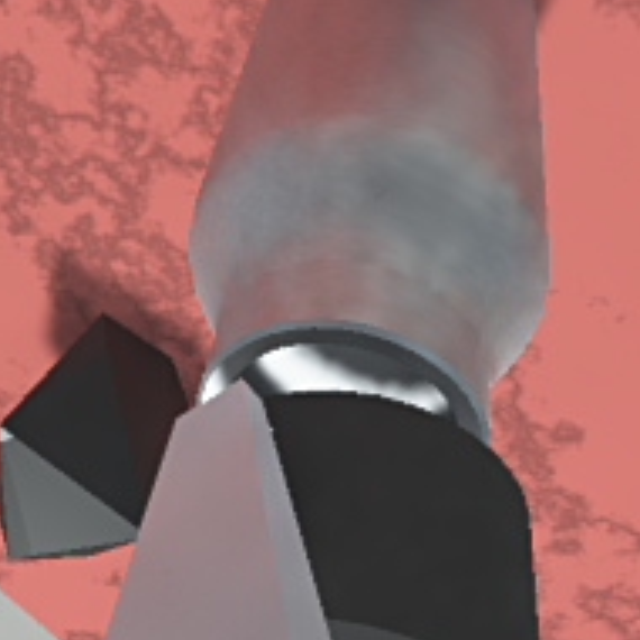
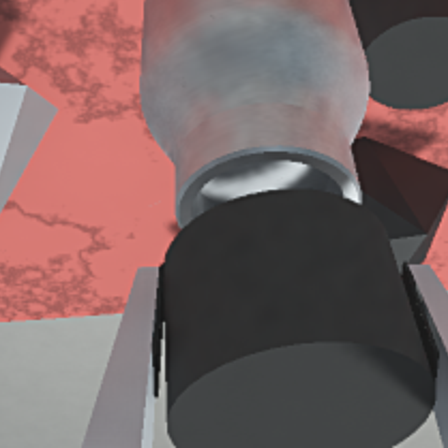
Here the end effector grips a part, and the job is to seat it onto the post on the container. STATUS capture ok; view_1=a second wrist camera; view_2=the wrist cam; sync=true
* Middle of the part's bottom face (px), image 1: [346, 514]
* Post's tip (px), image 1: [339, 433]
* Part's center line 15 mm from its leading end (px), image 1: [338, 618]
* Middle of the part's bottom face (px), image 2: [276, 262]
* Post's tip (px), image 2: [268, 211]
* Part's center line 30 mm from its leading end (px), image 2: [301, 412]
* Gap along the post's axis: 15.0 mm
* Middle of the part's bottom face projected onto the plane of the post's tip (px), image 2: [269, 202]
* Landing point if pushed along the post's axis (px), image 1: [357, 427]
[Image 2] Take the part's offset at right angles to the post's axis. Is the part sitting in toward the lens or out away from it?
in
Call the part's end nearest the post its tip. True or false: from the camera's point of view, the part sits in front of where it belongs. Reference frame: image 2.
True
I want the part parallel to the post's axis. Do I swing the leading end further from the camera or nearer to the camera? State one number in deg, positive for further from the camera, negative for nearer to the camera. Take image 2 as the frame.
-1
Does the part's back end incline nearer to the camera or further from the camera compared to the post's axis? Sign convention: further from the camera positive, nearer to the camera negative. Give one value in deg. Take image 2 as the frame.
-1
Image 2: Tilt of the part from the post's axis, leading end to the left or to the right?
Left
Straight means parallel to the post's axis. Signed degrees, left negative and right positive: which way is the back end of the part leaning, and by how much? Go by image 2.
+2°
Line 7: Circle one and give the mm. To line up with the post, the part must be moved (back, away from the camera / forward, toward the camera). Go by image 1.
Back, away from the camera, 2.0 mm
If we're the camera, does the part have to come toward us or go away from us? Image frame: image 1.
away from us
